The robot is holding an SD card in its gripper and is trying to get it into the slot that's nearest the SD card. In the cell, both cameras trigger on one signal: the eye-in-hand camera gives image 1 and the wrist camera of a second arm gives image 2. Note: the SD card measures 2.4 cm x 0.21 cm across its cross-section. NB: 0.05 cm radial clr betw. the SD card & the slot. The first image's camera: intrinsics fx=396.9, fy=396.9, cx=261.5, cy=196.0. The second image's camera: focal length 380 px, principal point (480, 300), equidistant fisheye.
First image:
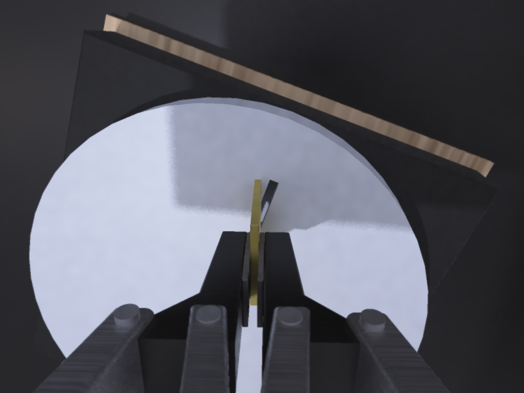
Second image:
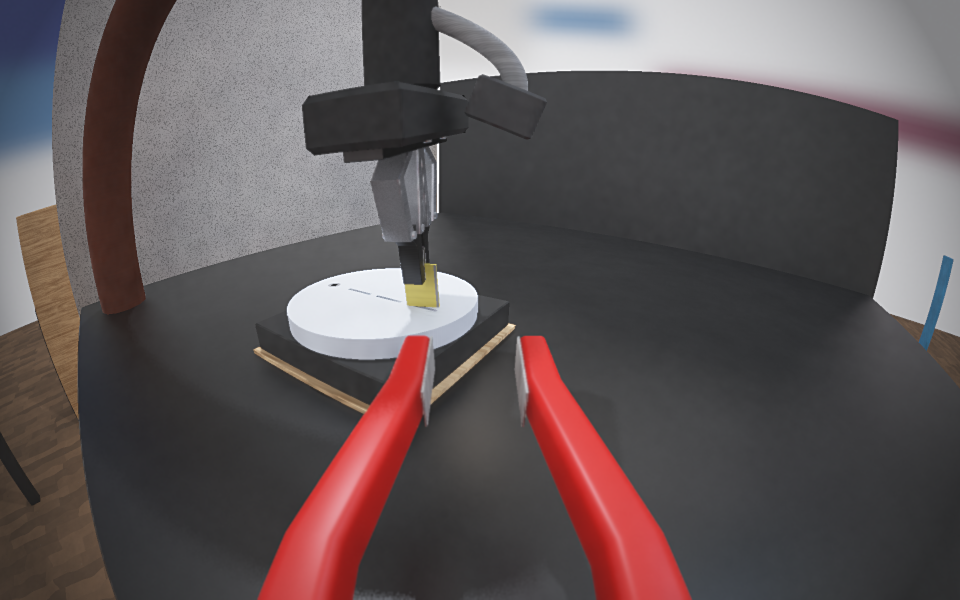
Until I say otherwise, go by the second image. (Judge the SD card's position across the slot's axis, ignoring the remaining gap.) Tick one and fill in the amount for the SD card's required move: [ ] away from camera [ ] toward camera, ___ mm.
Toward camera, 0.9 mm
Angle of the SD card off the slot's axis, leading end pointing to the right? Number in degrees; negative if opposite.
+4
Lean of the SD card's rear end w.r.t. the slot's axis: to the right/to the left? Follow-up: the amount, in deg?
4° left
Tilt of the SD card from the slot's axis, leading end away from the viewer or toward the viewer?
Away
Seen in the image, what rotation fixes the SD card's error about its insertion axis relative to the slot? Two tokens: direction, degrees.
clockwise 19
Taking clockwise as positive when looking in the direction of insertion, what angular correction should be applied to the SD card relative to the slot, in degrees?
19°
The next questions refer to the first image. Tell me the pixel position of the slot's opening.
(261, 214)
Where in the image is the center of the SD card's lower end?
(257, 213)
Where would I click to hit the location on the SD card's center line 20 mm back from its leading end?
(255, 243)
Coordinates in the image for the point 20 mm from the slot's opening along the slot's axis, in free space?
(251, 242)
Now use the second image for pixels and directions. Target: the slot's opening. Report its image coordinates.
(422, 307)
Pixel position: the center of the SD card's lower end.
(423, 306)
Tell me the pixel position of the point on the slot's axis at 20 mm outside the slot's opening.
(421, 280)
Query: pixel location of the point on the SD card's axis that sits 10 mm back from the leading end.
(421, 293)
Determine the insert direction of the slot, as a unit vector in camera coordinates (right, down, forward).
[-0.02, 0.93, 0.36]
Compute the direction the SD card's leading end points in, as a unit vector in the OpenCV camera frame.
[0.02, 0.89, 0.46]
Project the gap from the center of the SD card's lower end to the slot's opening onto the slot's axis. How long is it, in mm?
0.6 mm
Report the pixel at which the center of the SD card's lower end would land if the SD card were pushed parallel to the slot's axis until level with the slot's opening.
(423, 306)
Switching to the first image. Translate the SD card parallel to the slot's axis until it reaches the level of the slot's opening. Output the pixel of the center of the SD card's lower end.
(257, 213)
